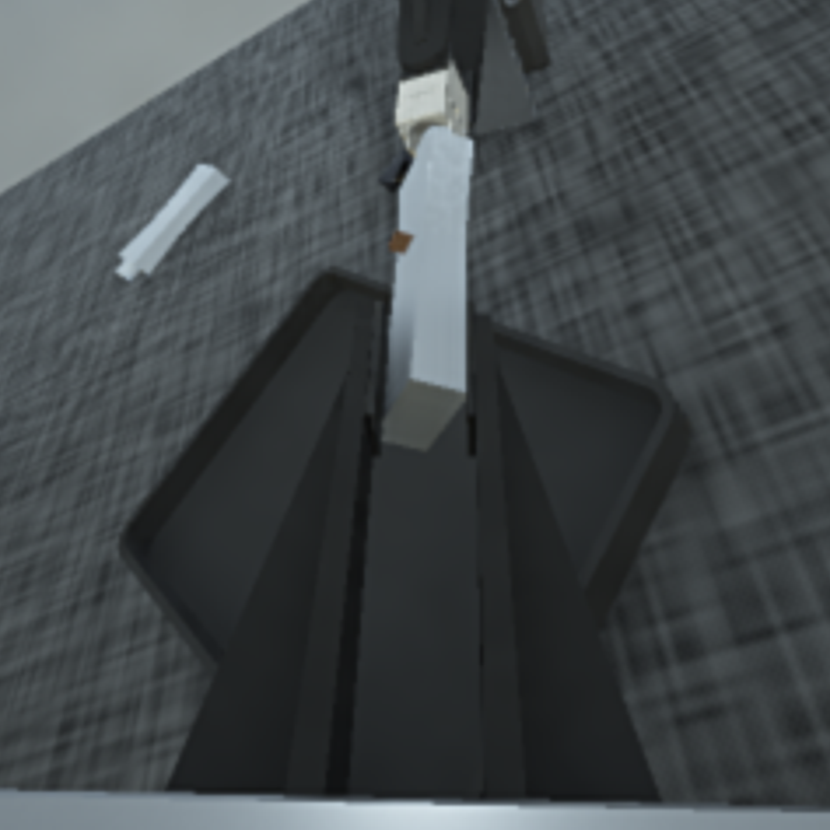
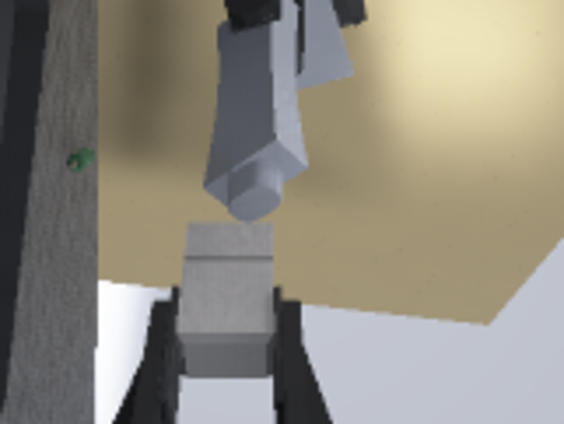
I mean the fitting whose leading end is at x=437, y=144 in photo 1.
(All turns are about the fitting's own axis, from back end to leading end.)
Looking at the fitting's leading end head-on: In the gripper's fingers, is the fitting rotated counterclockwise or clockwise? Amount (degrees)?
Counterclockwise, 22°
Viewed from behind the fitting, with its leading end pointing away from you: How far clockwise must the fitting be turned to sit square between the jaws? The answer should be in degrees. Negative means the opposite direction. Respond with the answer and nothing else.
-22
